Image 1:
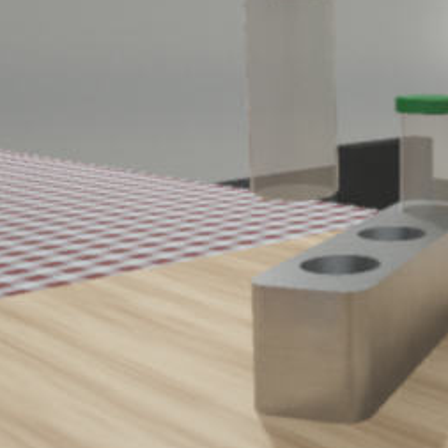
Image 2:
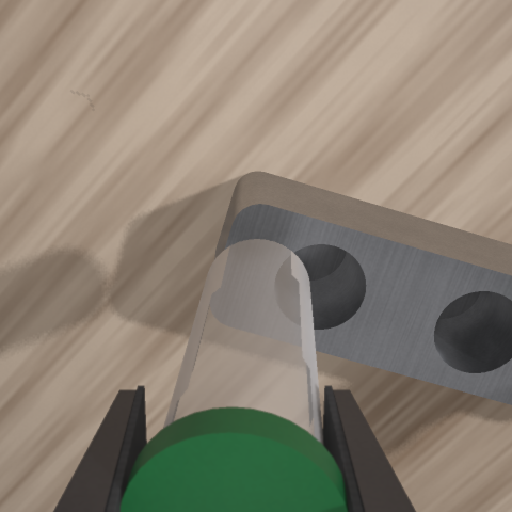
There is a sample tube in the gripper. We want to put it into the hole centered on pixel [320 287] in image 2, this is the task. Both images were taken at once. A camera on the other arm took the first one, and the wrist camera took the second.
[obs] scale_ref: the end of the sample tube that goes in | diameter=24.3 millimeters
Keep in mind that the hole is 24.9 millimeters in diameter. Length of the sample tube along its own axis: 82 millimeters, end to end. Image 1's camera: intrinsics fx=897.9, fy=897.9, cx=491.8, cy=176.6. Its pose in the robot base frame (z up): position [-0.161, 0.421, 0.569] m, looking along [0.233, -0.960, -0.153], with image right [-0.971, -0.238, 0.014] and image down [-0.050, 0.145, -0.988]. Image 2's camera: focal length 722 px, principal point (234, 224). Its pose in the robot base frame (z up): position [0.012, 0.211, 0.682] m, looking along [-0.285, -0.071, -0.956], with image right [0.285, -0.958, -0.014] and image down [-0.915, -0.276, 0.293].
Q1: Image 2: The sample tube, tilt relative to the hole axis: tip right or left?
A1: Right
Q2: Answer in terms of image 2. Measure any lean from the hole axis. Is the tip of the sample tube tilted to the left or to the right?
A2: The tip is tilted to the right.
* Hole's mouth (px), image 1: (340, 264)
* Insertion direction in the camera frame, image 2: [0.01, -0.29, 0.96]
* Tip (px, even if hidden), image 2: (257, 287)
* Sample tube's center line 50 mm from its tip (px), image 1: (289, 13)
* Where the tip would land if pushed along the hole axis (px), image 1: (296, 279)
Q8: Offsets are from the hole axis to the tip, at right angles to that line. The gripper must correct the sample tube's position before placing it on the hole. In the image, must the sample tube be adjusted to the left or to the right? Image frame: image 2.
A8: To the right
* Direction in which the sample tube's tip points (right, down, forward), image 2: [0.07, -0.29, 0.95]
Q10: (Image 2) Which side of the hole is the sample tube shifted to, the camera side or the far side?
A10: The camera side, 13.2 mm.
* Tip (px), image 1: (295, 192)
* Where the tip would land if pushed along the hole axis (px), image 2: (256, 251)
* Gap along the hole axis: 25.4 mm
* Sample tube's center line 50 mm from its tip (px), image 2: (246, 398)
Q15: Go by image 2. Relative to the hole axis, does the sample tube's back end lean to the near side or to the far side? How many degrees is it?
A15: Near side, 1°
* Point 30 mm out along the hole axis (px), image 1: (339, 167)
